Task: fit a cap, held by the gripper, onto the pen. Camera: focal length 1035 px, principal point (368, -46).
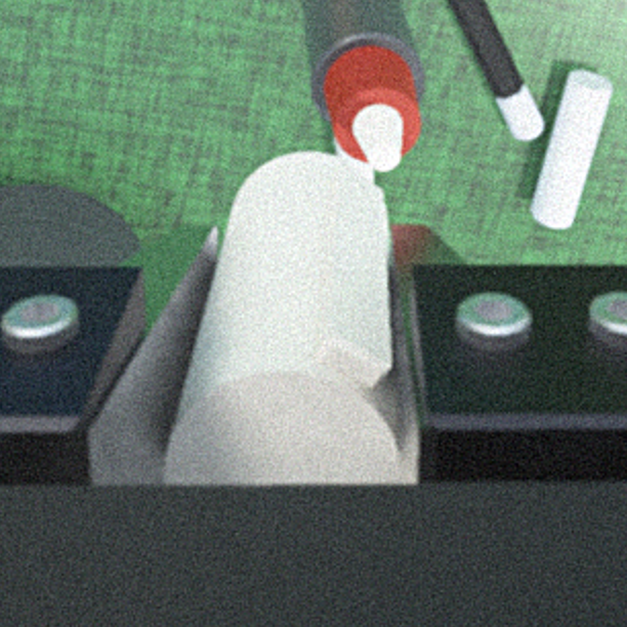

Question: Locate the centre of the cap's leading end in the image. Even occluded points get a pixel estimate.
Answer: (309, 224)
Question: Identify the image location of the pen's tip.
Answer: (384, 156)
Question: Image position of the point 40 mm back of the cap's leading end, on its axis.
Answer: (283, 476)
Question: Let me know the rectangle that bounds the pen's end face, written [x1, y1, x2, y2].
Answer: [369, 143, 399, 169]
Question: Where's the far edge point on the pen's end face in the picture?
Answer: (386, 169)
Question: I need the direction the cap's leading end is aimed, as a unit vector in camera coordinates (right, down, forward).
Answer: [-0.01, -0.20, 0.98]
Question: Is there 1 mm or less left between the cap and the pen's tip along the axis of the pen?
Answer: No
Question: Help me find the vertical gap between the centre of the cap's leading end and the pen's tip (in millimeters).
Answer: 18 mm
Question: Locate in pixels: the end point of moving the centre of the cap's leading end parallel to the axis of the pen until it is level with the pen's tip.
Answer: (302, 141)
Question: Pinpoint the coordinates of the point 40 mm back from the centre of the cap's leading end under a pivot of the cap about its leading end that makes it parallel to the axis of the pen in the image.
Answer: (336, 544)
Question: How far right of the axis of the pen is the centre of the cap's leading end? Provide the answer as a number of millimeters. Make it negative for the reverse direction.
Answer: -10
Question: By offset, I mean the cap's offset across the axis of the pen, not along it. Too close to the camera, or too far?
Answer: Too close.
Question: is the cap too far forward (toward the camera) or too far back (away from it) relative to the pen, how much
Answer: too far forward, 4 mm
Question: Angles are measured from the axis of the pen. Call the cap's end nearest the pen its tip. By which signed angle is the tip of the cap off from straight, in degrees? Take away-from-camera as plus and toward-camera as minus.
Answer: +10°
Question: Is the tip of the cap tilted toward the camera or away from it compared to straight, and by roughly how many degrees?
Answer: Away from the camera, 10°
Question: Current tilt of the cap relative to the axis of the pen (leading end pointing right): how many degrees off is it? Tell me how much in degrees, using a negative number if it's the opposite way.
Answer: 4
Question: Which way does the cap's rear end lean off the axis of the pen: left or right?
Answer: Left
